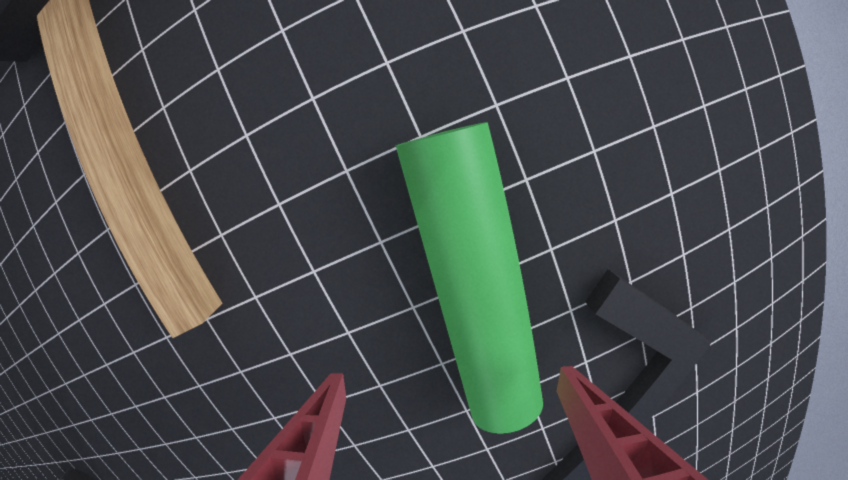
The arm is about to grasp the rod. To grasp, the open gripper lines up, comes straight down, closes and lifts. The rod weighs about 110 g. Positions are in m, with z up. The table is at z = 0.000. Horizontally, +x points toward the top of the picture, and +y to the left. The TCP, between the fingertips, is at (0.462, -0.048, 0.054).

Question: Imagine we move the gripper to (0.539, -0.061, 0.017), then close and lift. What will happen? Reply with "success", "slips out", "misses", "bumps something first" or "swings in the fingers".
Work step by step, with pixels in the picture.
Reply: Open fingertips: (385, 142) and (580, 145)
Their height above the table: 0.017 m
Way in: clear.
The fingers overlap it by 0.017 m from their tips.
Width at the pads: 0.035 m
Once gripped, the pads press on it about 5° from head-on.
Weight: about 110 g
Center of mass: (480, 290), 0.061 m horizontally from the middle of where it's gripped
The pads can hold that.
Answer: success
